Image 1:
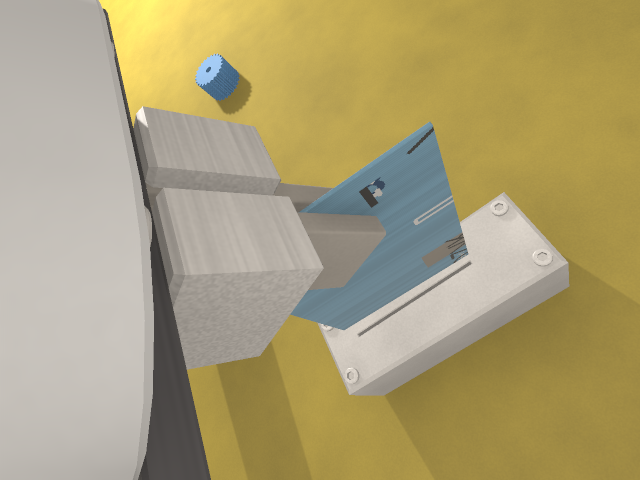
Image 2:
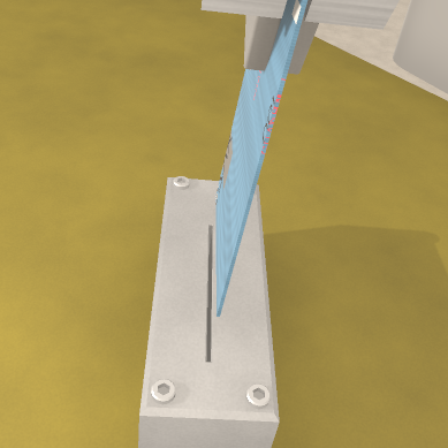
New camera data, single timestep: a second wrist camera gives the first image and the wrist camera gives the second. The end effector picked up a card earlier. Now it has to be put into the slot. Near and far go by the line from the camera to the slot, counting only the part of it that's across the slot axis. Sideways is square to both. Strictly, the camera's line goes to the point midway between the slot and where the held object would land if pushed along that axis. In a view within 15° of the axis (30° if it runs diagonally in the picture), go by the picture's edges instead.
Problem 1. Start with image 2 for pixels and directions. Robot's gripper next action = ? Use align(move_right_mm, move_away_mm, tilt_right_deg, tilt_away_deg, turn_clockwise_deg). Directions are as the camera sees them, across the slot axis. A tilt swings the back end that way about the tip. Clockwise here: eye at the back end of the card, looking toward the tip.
align(-0.7, -1.5, -5, -6, 0)
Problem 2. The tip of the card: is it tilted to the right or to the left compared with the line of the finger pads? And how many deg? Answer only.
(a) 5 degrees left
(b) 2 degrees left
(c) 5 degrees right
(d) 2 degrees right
a
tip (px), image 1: [403, 292]
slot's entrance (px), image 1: [412, 300]
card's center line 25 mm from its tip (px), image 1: [387, 278]
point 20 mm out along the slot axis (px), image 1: [394, 289]
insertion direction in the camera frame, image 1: [0.51, 0.31, 0.80]
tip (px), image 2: [217, 248]
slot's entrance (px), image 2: [210, 284]
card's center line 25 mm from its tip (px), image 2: [234, 179]
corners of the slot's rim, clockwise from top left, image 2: [209, 226], [212, 226], [211, 357], [206, 357]
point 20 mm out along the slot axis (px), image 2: [216, 238]
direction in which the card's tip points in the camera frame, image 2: [-0.20, 0.83, 0.52]
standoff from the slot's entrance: 14.4 mm
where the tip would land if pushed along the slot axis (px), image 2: [212, 281]
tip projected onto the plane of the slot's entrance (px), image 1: [415, 300]
